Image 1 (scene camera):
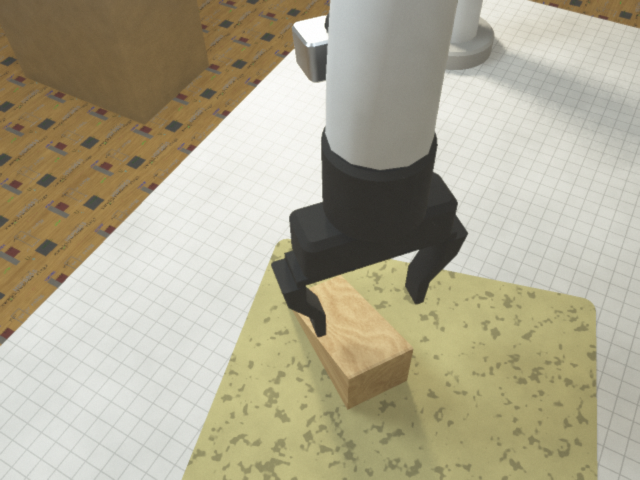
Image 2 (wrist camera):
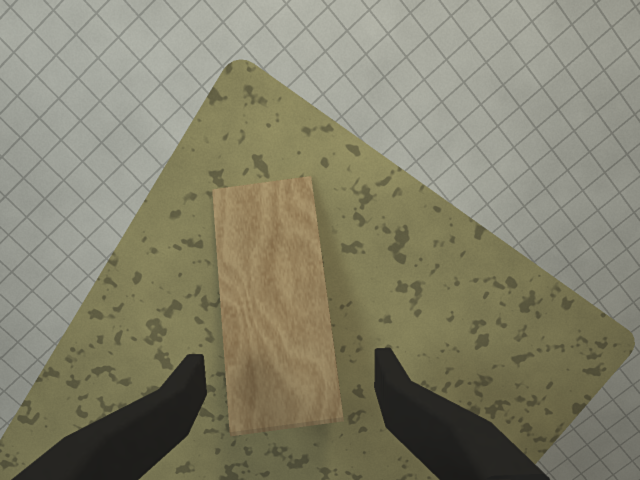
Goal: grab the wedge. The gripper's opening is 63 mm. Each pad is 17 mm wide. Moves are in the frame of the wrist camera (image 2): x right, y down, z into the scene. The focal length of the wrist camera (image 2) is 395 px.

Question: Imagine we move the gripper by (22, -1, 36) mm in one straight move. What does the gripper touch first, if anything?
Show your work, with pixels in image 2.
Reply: Path of the gripper's tip: (290, 372) to (344, 343)
Height above the table: 62 mm to 27 mm
After 29 mm, a finger hits the wedge at (255, 372).
Answer: The wedge

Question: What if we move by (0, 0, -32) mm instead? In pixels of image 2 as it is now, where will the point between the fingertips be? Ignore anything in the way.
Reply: (282, 408)

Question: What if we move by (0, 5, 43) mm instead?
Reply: (296, 352)

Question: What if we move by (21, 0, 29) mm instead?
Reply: (341, 350)
